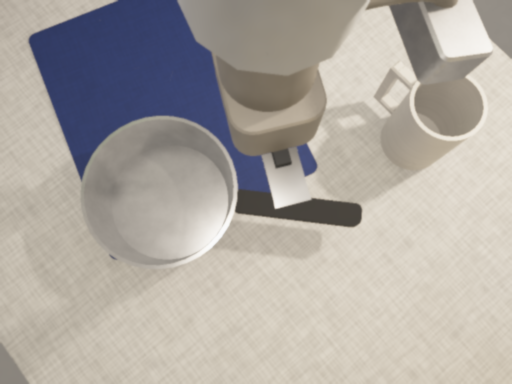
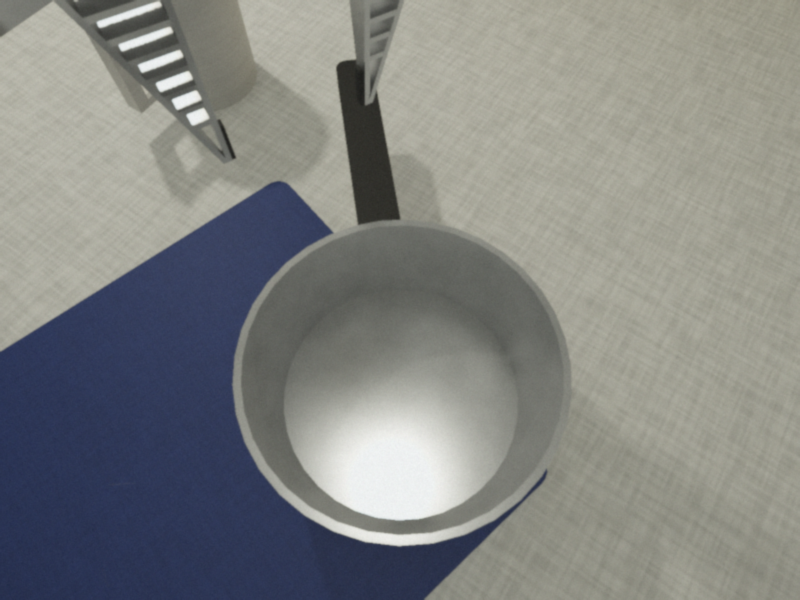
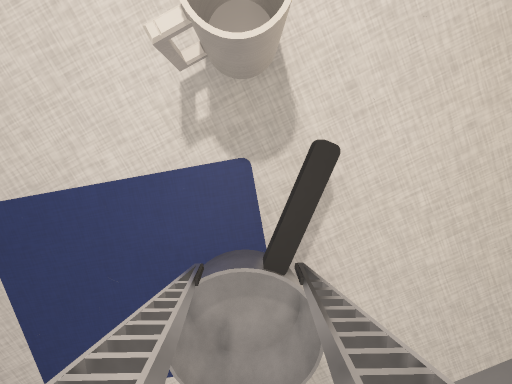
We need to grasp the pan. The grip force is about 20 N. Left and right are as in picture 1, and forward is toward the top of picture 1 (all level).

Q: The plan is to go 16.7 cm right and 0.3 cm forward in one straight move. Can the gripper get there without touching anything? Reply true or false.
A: true
